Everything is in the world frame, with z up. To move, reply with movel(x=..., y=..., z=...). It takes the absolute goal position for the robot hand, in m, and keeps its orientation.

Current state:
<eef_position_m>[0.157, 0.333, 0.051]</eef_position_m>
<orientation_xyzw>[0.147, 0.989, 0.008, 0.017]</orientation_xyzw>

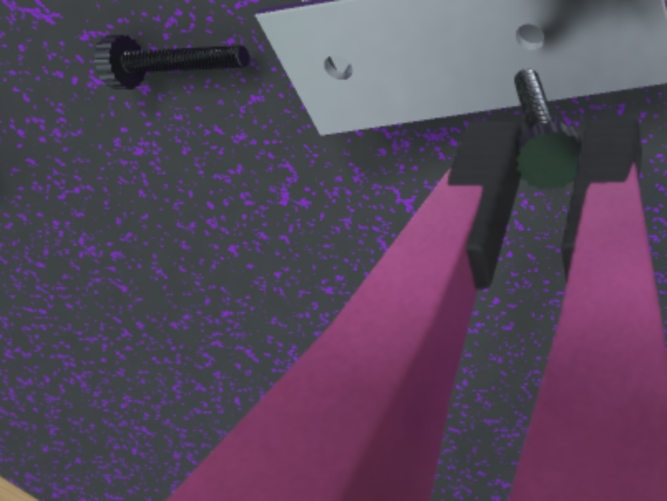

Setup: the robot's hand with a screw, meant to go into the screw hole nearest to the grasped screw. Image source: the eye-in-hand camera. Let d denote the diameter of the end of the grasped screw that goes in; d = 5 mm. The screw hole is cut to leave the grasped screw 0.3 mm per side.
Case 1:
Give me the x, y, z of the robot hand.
[0.157, 0.333, 0.051]
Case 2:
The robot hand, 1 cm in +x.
movel(x=0.167, y=0.333, z=0.051)
